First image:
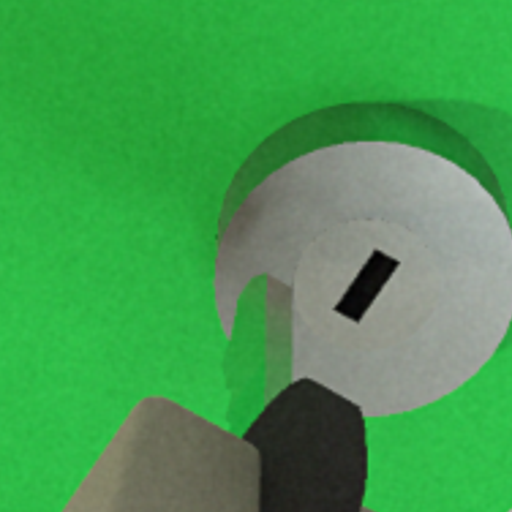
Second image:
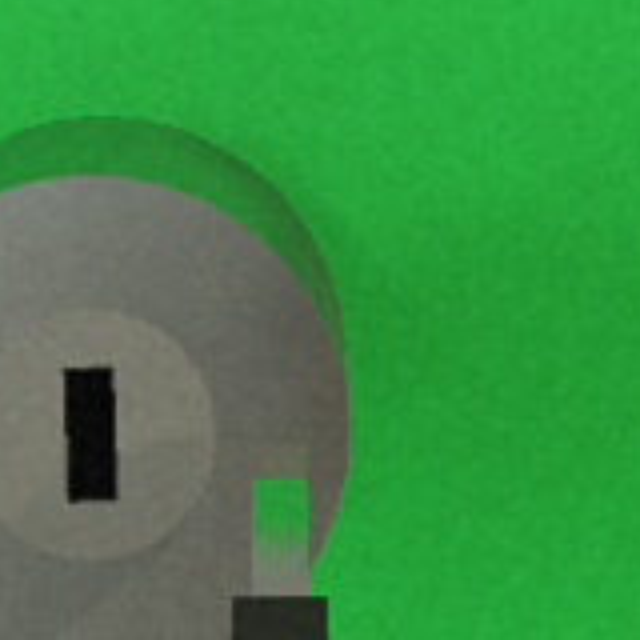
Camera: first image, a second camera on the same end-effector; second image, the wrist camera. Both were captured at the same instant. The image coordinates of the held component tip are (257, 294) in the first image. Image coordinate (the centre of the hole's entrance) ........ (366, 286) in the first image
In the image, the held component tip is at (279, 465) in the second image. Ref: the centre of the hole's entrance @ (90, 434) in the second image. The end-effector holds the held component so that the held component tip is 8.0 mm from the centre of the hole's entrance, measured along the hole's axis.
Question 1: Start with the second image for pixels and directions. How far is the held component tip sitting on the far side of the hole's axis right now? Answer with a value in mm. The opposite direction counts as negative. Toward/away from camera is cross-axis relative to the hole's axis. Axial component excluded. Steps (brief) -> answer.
The second image: tip at (279, 465), hole at (90, 434)
The first image: tip at (257, 294), hole at (366, 286)
Let g be the gap along the axis, d the offset away from the second image's camera, and s the offset to the right in the second image
s ≈ 9.4 mm
In the second image it looks 0.1 mm out along the axis: 0.43 g + 0.9 d - 0.07 s = 0.1
In the first image it looks -0.1 mm out along the axis: 0.45 g - 0.65 d - 0.61 s = -0.1
Solving: g = 8.1 mm, d = -3.0 mm
=> -3.0

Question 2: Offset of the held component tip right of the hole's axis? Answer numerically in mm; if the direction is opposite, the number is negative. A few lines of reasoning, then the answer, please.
Tip at (279, 465), hole at (90, 434)
Gap along the axis ≈ 8.0 mm
Pushed straight in, it lands at (280, 389)
Its miss has a component of 185.1 px right
Scale that way ≈ 19.68 px/mm
Offset = 185.1 / 19.68 = 9.4 mm
=> 9.4
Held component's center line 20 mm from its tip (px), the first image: (254, 421)
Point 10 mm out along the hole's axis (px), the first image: (371, 342)
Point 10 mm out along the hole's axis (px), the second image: (75, 534)
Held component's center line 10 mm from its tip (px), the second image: (279, 576)
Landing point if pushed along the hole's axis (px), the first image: (258, 251)
